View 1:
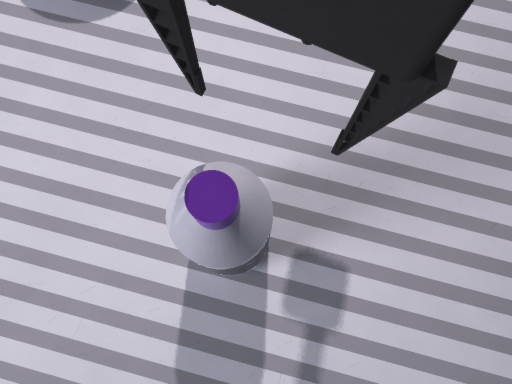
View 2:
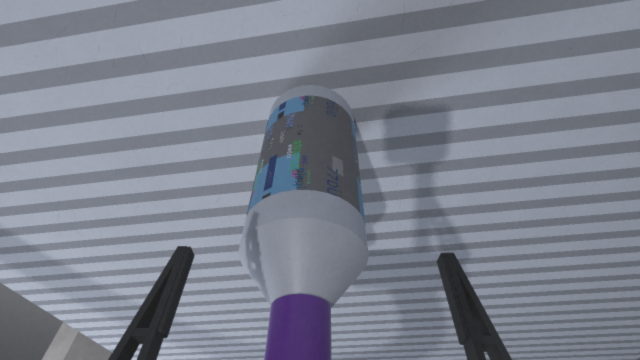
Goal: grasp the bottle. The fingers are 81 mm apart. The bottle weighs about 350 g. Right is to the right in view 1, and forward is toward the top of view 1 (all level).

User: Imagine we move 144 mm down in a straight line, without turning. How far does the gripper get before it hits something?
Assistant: All the way
